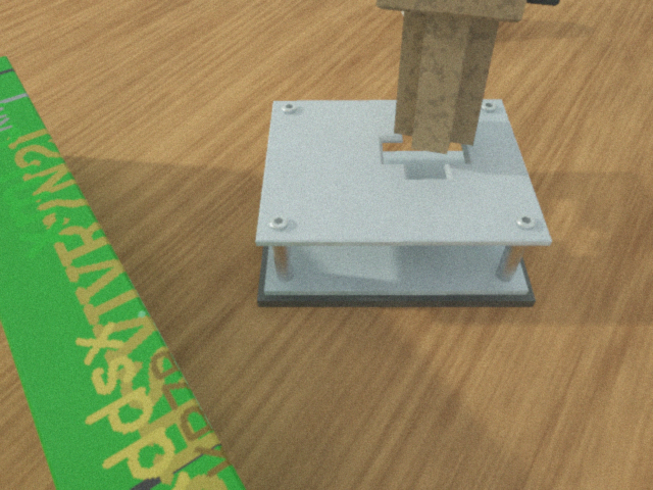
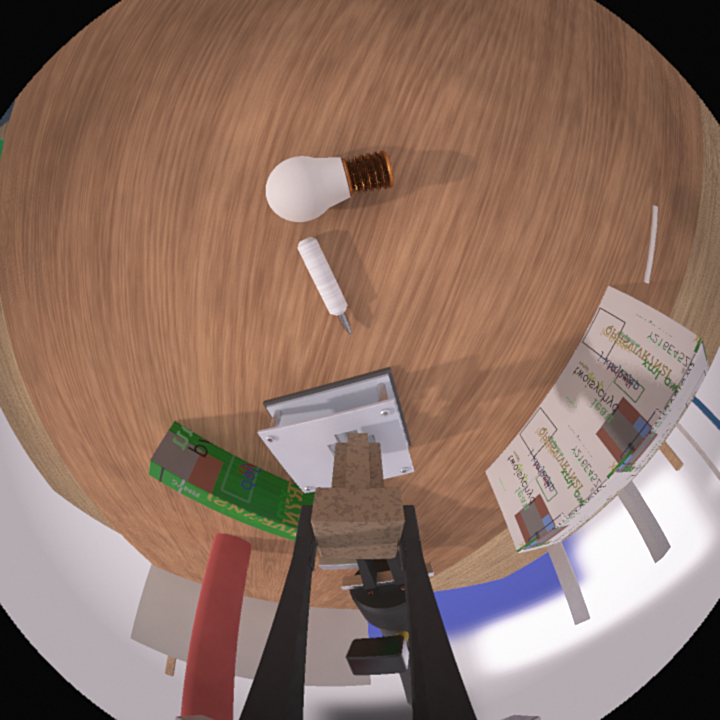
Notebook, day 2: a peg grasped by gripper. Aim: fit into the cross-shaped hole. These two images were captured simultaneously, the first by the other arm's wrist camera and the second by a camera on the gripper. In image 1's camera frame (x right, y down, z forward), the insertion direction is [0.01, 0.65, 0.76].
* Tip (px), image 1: (435, 130)
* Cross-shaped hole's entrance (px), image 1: (423, 149)
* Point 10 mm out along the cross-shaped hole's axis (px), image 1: (428, 120)
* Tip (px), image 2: (357, 449)
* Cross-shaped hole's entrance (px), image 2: (353, 447)
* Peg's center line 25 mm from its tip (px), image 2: (357, 486)
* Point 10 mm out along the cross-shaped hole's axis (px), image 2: (354, 462)
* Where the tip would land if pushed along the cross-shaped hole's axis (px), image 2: (357, 443)
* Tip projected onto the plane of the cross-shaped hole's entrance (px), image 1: (433, 143)
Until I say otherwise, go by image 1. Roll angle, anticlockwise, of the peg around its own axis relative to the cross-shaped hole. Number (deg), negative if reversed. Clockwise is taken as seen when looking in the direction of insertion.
-17
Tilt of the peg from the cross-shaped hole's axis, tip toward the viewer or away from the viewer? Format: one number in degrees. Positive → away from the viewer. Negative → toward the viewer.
-6
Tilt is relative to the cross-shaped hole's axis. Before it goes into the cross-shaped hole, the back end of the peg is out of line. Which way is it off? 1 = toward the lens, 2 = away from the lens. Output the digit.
2
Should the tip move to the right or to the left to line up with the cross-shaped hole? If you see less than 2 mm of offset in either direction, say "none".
Left
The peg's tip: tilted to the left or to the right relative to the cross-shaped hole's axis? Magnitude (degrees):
Right, 1°
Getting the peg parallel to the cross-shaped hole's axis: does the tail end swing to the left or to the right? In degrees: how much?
Right, 1°
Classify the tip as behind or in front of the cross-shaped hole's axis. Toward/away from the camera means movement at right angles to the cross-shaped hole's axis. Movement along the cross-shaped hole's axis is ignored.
Behind
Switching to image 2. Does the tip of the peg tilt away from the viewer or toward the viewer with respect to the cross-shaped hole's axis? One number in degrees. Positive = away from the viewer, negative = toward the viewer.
6
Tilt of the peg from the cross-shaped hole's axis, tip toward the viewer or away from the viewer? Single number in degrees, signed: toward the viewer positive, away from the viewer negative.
-6
